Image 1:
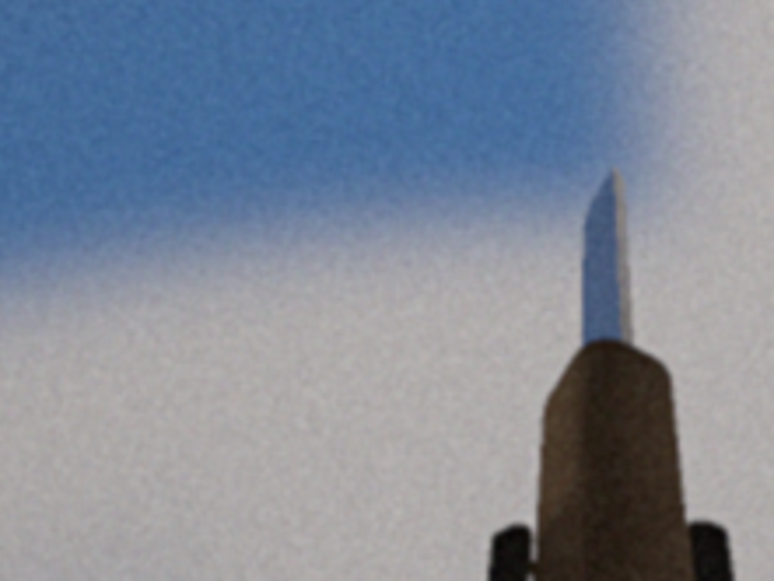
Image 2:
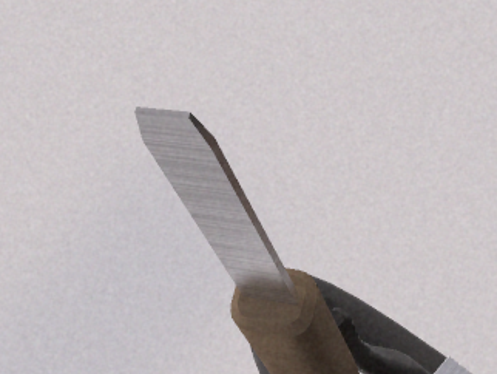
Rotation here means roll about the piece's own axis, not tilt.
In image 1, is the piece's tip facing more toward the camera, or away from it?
Away
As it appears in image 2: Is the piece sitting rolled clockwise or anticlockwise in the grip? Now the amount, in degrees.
Anticlockwise, 30 deg
